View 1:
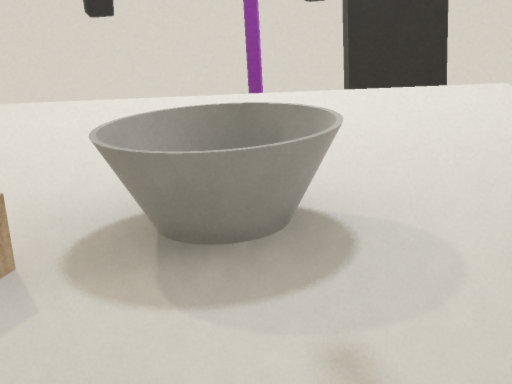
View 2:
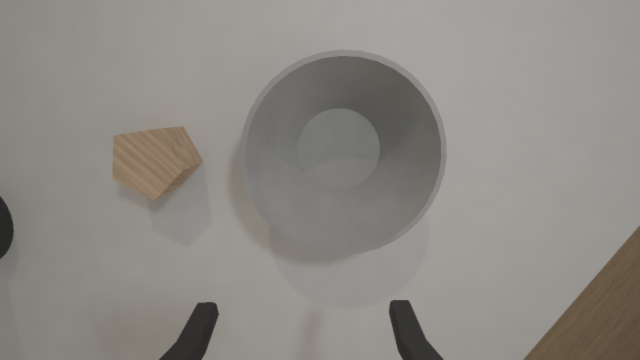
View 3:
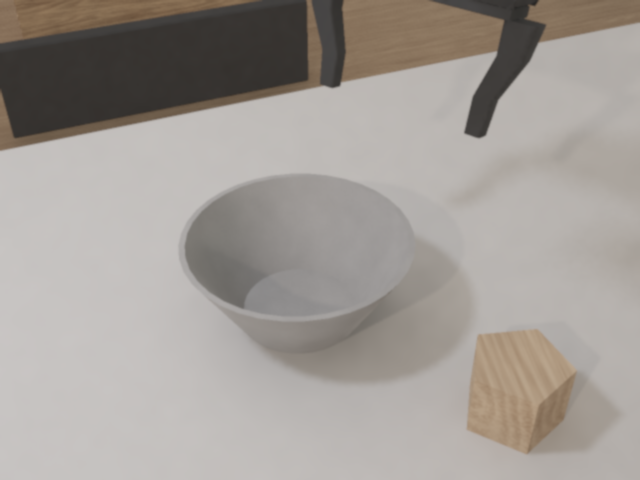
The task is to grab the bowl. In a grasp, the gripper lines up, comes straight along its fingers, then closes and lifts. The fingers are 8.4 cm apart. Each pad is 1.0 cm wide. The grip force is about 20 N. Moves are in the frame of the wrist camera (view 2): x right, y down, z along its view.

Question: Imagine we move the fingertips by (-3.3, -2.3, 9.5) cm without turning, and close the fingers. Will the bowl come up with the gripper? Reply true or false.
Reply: false

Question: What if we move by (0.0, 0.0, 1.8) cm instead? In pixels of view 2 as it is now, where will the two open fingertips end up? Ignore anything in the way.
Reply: (229, 295) and (381, 293)

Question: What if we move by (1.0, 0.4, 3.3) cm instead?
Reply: (252, 292) and (392, 290)

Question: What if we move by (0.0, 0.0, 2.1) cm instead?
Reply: (230, 293) and (380, 291)

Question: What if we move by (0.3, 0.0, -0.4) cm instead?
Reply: (221, 313) and (398, 311)

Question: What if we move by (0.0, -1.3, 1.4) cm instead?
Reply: (226, 274) and (383, 273)

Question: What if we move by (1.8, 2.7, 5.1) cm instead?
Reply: (270, 316) and (398, 315)

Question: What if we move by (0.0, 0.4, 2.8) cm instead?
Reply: (234, 294) and (378, 293)
